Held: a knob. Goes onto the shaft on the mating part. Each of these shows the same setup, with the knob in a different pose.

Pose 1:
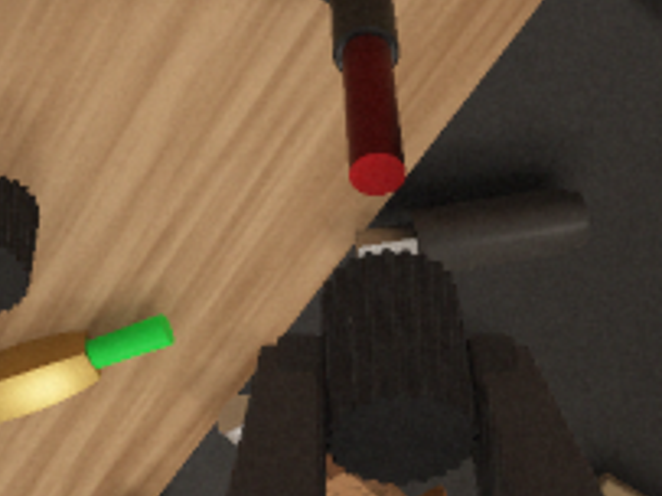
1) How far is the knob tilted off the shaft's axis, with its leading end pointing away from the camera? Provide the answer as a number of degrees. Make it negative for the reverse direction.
0
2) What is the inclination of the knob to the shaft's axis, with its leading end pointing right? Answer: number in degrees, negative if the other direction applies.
0
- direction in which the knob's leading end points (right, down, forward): [0.00, -0.70, 0.71]

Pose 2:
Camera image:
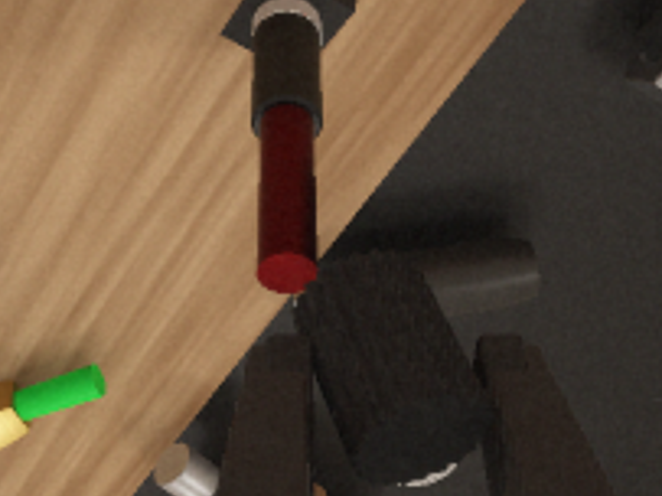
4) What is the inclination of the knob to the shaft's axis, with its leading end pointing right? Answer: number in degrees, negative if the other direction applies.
-17
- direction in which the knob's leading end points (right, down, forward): [-0.30, -0.71, 0.64]

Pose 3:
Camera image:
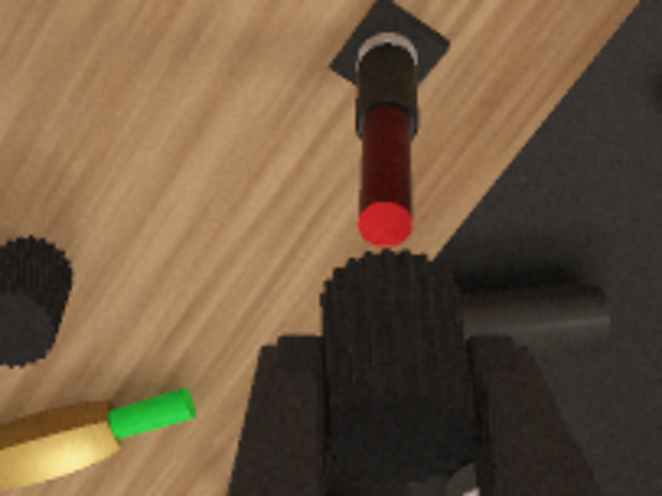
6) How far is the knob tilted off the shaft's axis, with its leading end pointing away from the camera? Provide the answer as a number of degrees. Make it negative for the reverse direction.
-9
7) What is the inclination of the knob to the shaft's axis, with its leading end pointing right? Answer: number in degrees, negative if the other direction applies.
-4
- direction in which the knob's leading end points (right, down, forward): [0.00, -0.70, 0.71]

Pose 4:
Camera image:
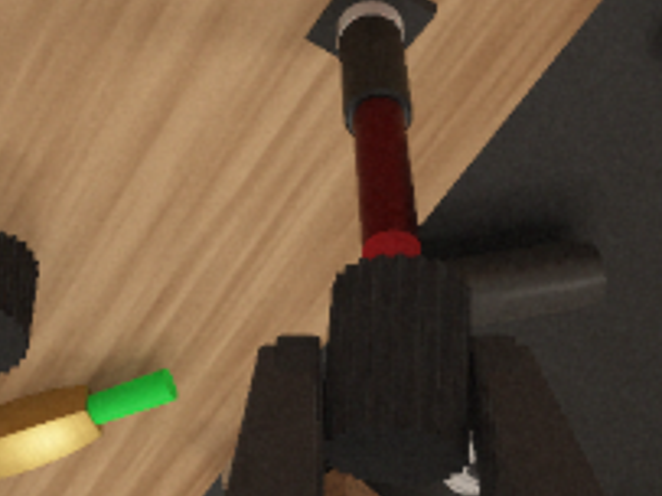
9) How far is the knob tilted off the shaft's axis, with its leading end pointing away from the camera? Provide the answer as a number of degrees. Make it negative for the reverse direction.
-12
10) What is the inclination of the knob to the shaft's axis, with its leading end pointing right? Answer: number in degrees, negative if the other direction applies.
7
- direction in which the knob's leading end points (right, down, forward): [0.10, -0.84, 0.53]

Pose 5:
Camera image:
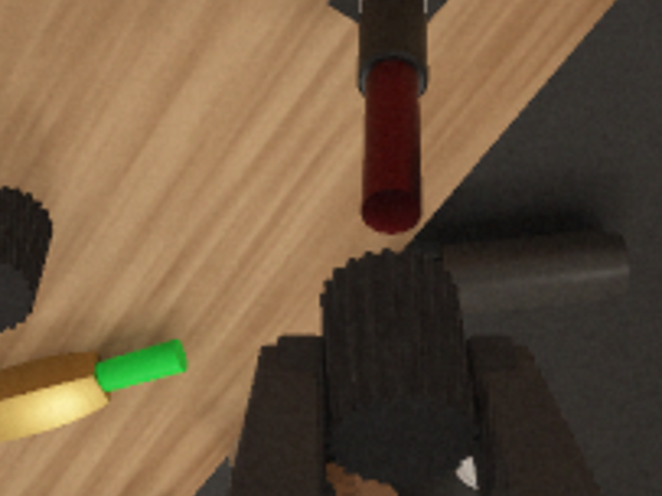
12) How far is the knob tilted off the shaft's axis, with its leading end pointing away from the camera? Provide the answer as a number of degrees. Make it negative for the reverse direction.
-1
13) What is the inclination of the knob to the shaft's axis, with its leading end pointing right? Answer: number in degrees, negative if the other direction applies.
-4
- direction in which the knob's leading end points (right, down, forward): [0.00, -0.70, 0.71]

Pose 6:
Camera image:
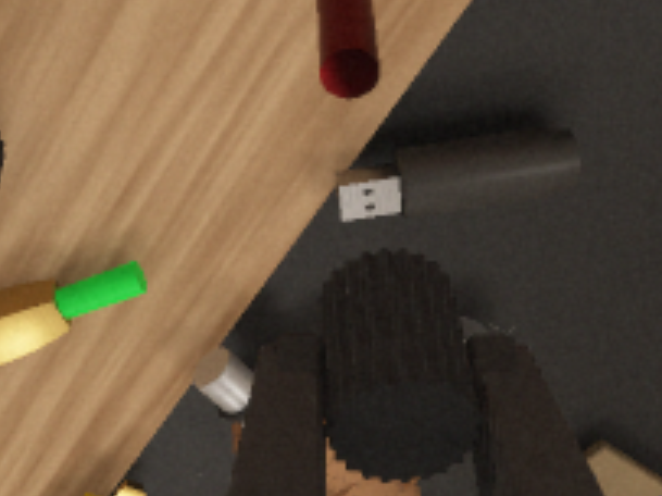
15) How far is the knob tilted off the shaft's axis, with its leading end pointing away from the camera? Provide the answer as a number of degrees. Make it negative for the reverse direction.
4
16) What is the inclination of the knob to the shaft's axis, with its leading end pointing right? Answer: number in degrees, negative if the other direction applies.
-2
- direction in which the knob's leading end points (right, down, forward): [-0.02, -0.63, 0.77]

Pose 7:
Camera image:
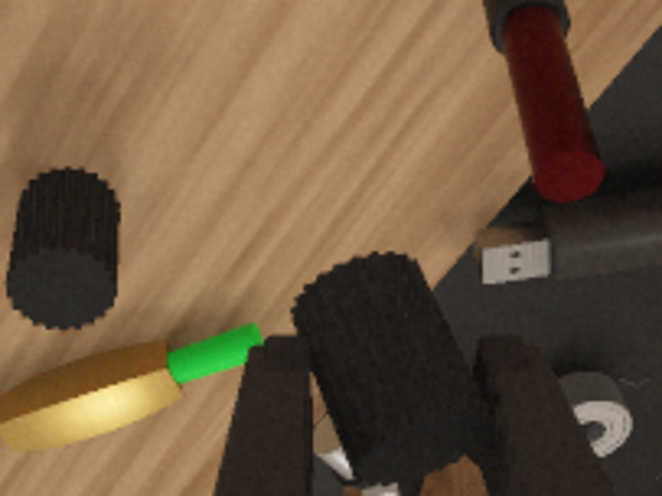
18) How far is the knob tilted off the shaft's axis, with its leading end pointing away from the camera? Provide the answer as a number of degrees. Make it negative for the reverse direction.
-13
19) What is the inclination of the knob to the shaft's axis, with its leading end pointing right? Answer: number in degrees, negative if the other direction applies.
-16
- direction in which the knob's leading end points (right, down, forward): [-0.32, -0.78, 0.53]

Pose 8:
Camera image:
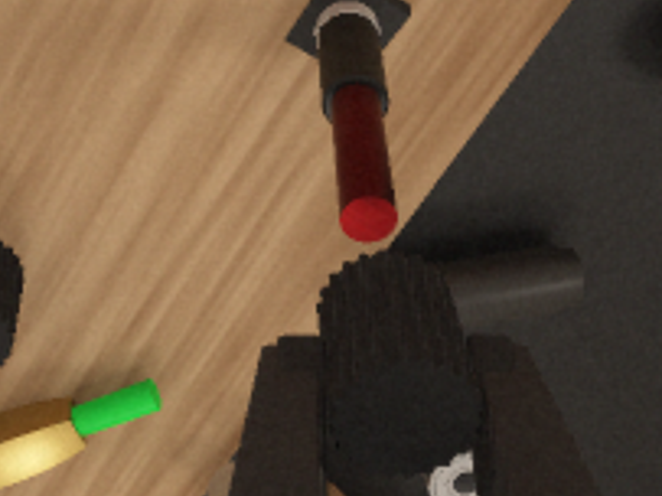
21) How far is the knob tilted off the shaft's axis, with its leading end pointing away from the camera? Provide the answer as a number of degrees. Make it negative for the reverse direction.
8
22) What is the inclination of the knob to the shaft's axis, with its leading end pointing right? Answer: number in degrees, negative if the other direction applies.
-2
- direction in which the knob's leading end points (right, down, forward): [-0.03, -0.53, 0.85]
